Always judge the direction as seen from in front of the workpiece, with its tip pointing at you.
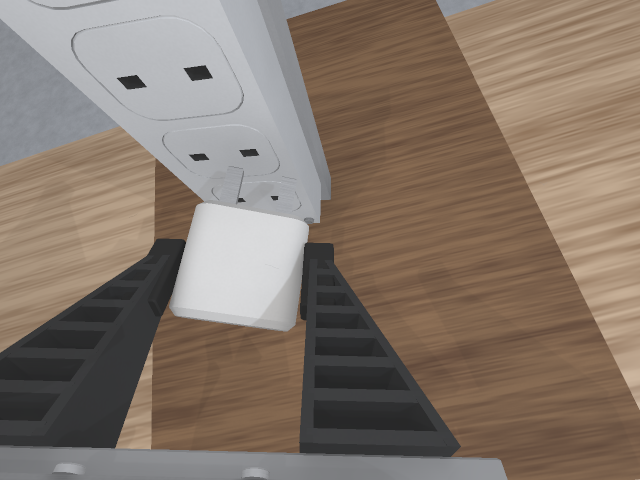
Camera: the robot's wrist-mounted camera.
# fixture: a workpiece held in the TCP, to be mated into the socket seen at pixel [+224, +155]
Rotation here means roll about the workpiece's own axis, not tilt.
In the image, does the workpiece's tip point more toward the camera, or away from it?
Away
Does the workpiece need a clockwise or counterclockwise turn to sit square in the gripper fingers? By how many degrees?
Clockwise, 9°
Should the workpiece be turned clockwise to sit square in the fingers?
Yes
